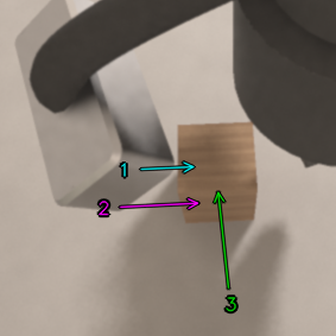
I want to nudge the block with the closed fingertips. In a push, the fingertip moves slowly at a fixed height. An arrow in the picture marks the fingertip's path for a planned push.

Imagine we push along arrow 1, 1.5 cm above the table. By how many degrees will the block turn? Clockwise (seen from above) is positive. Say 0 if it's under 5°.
11
